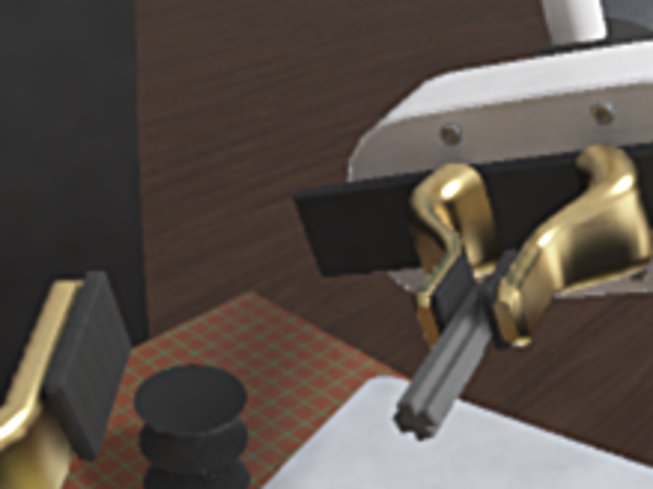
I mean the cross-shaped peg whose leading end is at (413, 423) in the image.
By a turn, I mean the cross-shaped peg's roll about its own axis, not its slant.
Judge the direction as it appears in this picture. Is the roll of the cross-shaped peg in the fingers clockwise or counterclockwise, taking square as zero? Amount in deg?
counterclockwise, 13.8°
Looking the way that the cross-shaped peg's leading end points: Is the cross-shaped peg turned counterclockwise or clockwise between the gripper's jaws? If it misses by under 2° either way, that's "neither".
clockwise
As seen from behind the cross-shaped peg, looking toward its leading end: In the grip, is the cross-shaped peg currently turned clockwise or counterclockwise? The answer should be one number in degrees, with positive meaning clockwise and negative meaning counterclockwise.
13.8
